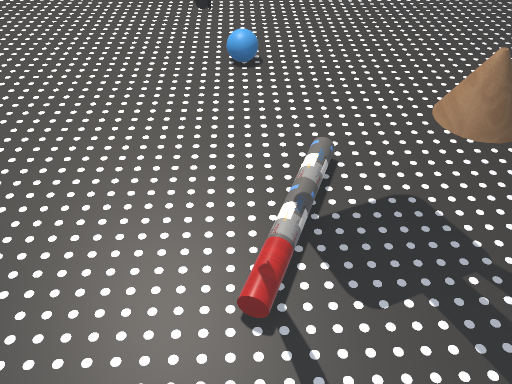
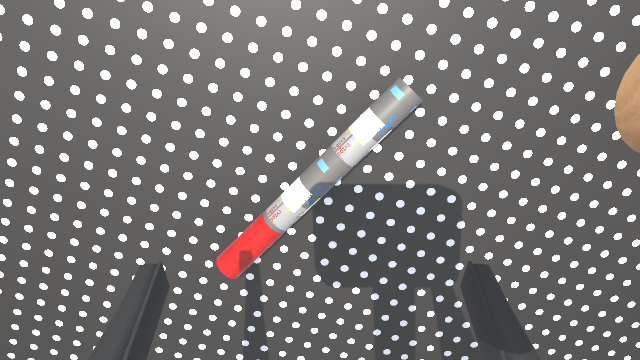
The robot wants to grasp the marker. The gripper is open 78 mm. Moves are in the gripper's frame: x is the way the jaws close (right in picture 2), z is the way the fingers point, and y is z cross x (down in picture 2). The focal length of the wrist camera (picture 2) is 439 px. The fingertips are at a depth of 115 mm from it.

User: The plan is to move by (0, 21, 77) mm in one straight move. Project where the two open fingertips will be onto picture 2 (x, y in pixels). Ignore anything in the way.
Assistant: (224, 162) and (406, 163)

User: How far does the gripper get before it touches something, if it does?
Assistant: All the way

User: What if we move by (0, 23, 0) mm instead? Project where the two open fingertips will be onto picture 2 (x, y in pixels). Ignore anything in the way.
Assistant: (182, 324) and (447, 324)
